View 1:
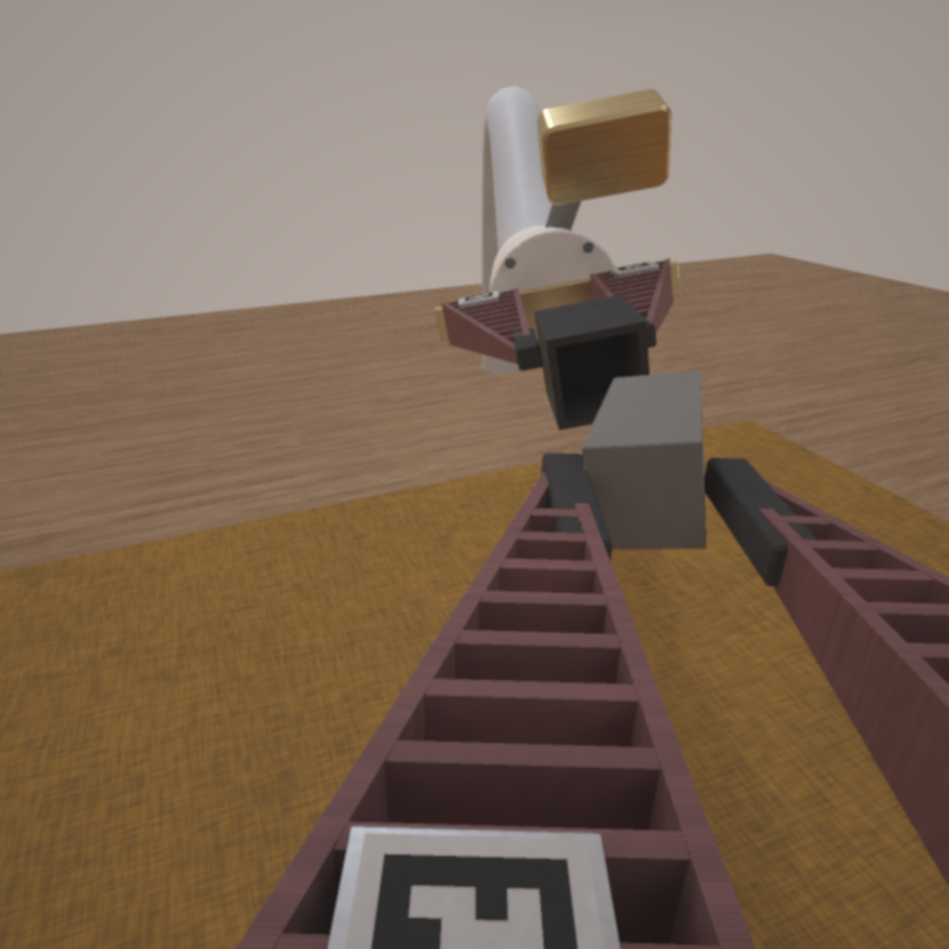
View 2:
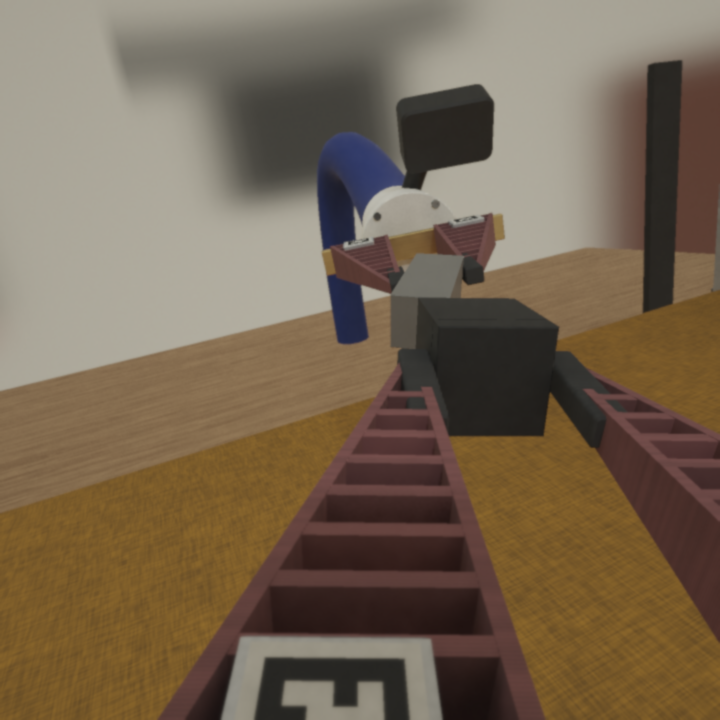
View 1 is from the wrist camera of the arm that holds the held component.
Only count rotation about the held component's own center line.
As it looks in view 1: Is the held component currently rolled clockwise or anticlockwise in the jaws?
anticlockwise
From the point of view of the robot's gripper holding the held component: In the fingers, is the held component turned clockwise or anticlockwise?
anticlockwise
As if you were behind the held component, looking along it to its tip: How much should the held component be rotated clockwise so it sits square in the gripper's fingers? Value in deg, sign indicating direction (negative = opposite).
+11
